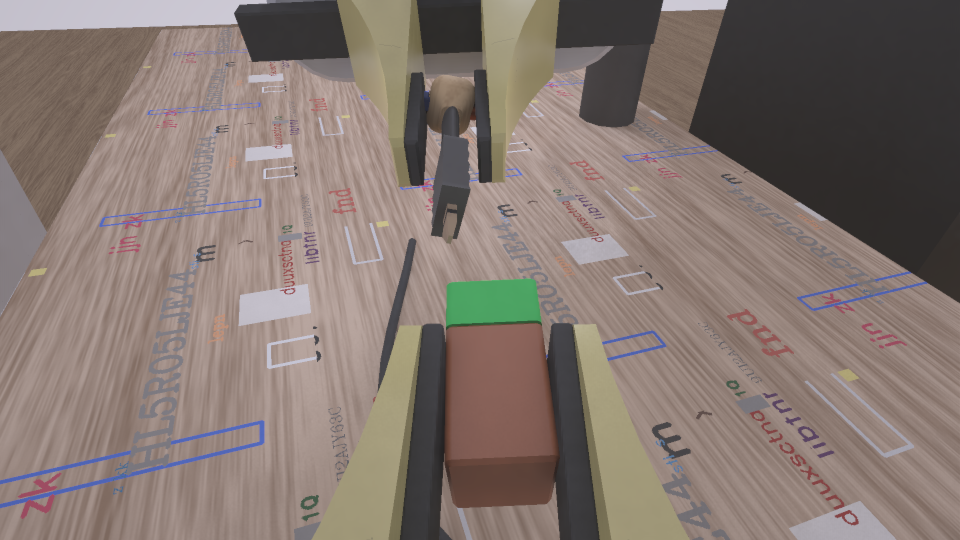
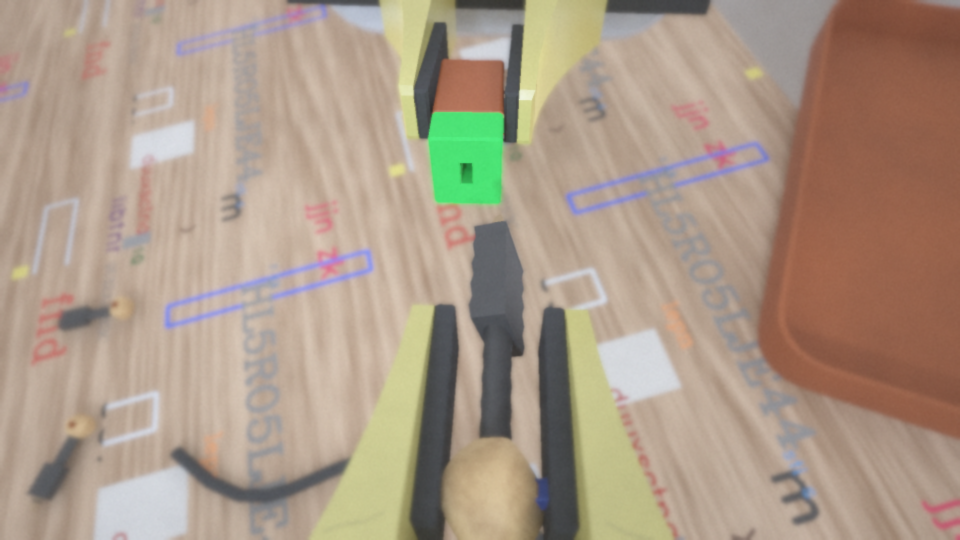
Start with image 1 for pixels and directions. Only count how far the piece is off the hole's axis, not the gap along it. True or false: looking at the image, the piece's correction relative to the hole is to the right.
True
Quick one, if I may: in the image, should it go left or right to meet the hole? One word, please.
right
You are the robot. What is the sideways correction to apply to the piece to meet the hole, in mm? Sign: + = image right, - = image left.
+6 mm
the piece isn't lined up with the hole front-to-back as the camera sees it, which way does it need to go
back, away from the camera
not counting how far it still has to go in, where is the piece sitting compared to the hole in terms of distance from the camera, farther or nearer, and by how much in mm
nearer, 2 mm
